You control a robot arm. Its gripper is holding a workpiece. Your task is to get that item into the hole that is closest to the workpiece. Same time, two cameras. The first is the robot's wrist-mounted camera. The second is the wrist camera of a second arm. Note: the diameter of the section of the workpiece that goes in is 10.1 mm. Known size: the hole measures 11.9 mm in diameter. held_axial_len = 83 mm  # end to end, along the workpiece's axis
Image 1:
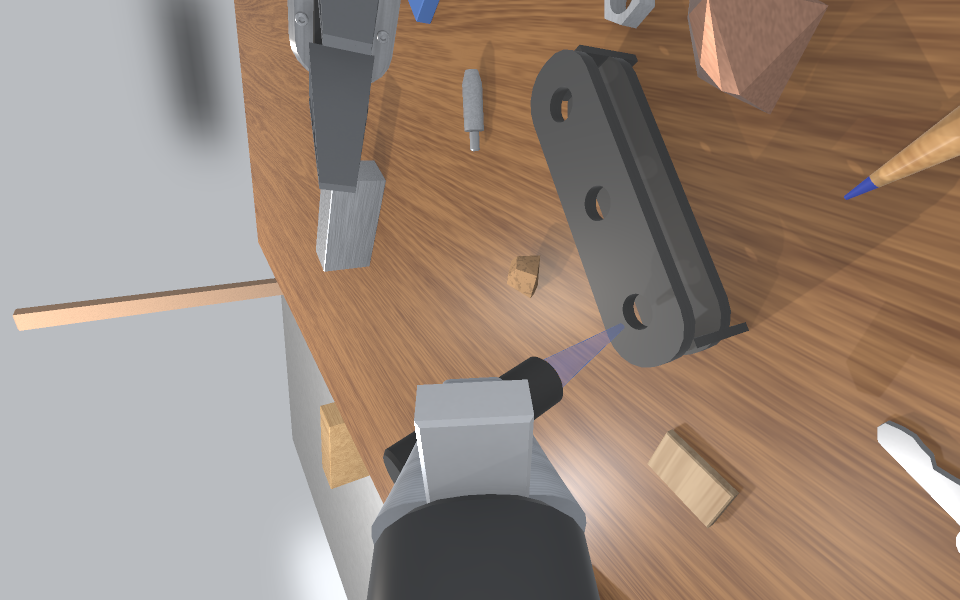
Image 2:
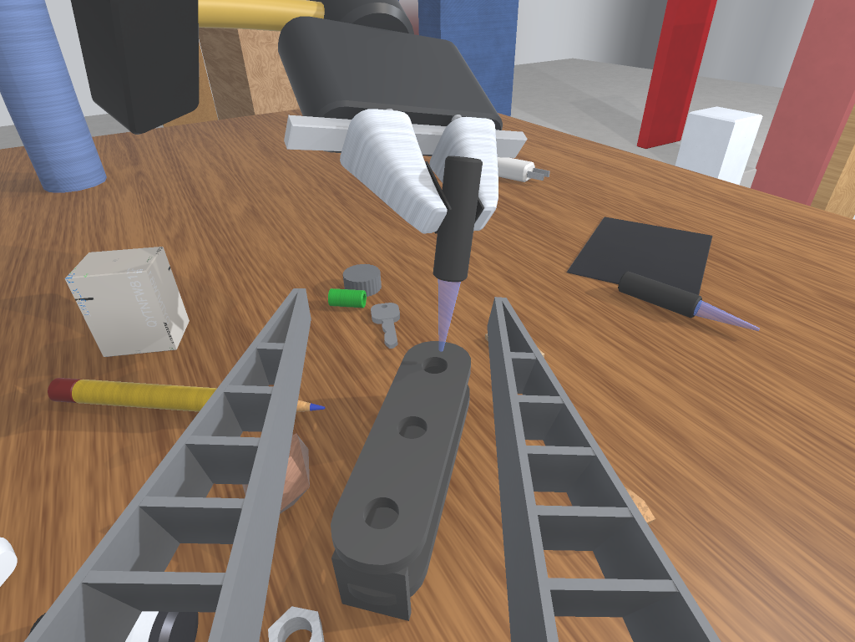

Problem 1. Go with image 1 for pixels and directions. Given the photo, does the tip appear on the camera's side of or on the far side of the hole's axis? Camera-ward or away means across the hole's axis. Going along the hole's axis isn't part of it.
far side
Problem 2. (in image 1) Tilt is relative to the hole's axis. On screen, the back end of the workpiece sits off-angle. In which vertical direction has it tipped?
Down
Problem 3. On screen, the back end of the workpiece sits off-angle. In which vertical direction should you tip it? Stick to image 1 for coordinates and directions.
Up
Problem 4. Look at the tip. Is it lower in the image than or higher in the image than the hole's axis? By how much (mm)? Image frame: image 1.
lower, 3 mm
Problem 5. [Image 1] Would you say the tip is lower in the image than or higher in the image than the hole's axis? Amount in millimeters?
lower, 3 mm
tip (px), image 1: x=621, y=326
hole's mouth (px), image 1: x=637, y=311
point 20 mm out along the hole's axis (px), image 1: x=592, y=322
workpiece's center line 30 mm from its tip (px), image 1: x=556, y=370
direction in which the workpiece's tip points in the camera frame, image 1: [0.77, -0.40, 0.49]
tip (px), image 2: x=440, y=350
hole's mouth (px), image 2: x=434, y=365
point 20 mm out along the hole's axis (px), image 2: x=434, y=329
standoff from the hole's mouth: 6 mm
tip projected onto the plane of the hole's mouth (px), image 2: x=440, y=361
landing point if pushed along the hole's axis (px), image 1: x=635, y=322
